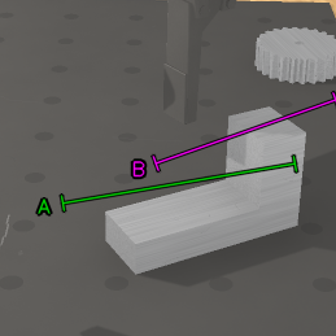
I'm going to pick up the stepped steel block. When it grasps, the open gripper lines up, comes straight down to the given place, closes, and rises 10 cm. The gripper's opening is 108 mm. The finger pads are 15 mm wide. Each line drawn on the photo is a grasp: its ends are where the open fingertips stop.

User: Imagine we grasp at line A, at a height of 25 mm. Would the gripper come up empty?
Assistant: No.
